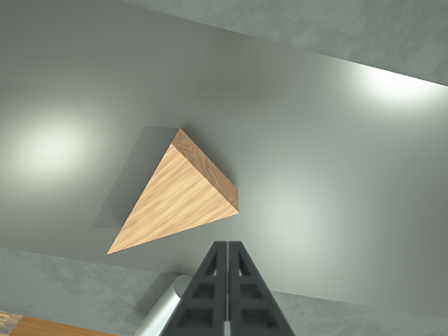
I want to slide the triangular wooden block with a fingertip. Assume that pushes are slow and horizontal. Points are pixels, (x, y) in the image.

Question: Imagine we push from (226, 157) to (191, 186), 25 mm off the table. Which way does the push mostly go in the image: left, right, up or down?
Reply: left

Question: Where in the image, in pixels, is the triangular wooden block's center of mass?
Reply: (174, 195)

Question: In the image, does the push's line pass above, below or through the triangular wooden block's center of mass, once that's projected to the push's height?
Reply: Through it

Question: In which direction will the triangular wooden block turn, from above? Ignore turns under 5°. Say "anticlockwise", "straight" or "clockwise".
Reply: straight
